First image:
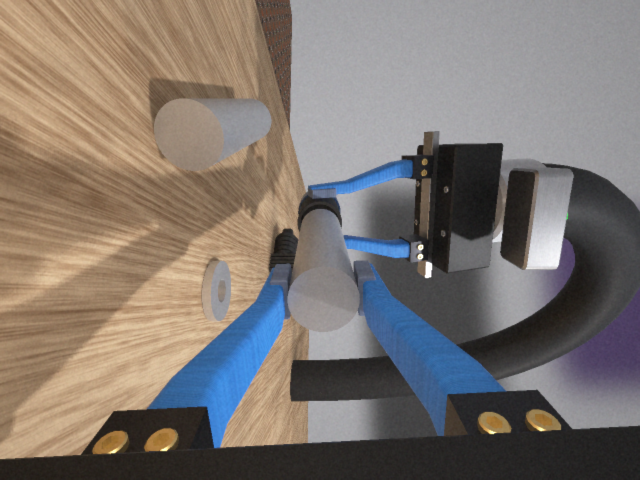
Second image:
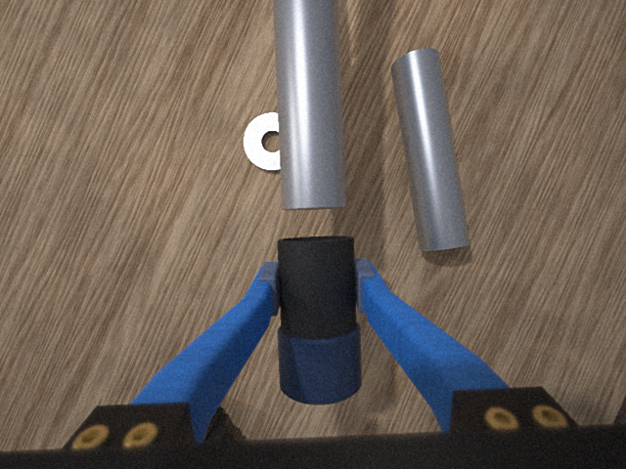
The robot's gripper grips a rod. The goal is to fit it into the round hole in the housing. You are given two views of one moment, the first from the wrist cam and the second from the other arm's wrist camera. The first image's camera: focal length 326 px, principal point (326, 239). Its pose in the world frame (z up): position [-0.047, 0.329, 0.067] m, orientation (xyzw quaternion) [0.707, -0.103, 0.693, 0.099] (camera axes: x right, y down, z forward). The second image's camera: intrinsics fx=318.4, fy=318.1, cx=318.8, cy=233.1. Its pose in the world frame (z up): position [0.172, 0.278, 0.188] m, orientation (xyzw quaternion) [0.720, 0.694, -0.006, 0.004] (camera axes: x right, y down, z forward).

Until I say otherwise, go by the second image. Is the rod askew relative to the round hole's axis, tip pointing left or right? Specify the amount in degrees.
0°
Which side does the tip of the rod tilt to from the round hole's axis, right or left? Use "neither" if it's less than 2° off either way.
neither
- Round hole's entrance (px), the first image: (319, 223)
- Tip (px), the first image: (320, 228)
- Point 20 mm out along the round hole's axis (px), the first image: (320, 230)
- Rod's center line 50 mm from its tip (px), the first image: (321, 252)
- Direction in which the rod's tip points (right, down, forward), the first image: [-0.03, -0.29, 0.96]
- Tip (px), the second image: (313, 208)
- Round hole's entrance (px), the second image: (315, 238)
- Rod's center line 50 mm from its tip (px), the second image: (308, 83)
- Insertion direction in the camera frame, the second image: [0.04, 1.00, 0.04]
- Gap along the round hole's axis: 12.1 mm
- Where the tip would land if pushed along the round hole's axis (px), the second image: (314, 238)
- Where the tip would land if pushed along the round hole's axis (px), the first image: (320, 223)
